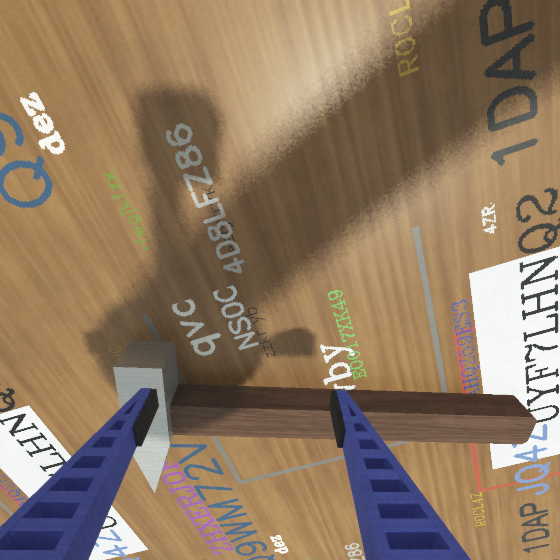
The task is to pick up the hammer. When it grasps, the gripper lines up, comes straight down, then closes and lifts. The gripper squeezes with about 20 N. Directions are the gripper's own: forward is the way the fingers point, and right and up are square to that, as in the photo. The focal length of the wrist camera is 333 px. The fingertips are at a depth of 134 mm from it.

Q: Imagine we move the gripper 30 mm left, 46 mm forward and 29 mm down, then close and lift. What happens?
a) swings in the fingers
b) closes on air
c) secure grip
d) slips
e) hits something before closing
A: e

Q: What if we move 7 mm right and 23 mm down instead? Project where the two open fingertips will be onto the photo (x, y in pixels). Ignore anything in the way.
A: (180, 439) and (340, 440)

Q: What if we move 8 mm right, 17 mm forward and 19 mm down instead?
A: (190, 401) and (336, 403)
